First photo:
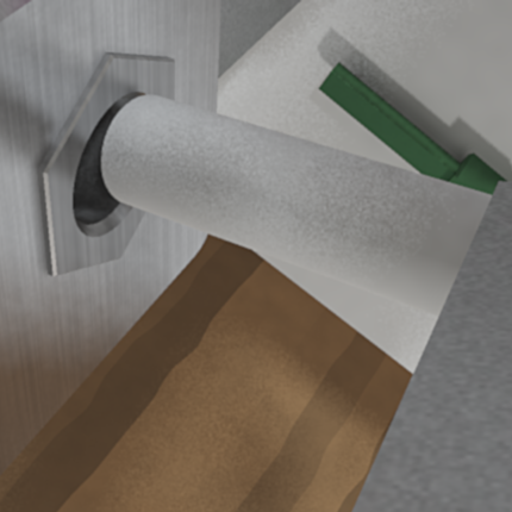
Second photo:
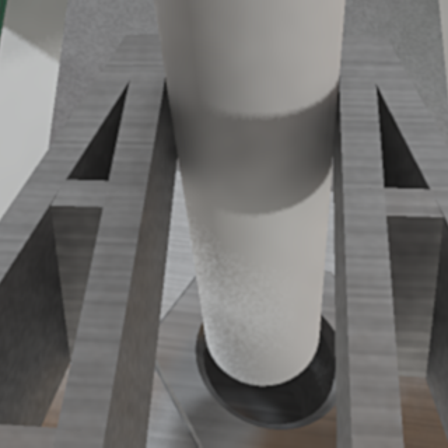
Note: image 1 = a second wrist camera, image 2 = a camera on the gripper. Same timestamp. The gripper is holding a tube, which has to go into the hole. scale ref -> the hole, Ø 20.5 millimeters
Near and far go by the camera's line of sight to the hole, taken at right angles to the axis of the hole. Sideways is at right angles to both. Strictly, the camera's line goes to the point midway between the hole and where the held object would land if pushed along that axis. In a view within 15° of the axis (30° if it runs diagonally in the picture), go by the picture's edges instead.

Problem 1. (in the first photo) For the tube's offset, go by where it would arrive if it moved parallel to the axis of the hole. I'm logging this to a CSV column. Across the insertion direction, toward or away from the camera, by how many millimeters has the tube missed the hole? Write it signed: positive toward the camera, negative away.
-1
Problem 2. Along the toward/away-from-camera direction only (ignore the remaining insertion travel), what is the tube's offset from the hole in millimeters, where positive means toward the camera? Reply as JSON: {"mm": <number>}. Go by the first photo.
{"mm": -1}
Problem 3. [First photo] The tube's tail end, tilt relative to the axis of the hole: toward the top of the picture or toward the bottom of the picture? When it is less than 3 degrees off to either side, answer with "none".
none
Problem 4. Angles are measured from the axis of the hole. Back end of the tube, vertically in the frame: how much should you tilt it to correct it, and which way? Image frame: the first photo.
2°, down
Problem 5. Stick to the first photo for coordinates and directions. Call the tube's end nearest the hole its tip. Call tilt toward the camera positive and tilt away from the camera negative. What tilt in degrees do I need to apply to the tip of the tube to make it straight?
+16°
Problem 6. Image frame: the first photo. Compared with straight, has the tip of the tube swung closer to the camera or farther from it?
farther
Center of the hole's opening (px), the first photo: (117, 165)
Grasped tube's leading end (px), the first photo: (143, 150)
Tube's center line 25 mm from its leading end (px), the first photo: (272, 192)
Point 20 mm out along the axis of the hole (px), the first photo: (233, 210)
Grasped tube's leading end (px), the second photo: (262, 330)
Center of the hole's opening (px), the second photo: (271, 357)
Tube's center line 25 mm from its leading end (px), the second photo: (259, 270)
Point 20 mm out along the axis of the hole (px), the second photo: (301, 293)
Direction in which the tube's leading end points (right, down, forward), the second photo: [0.14, 0.47, 0.87]
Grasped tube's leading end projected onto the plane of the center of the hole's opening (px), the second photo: (258, 338)
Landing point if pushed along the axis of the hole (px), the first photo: (128, 144)
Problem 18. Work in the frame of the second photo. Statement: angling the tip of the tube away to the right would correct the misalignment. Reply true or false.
false
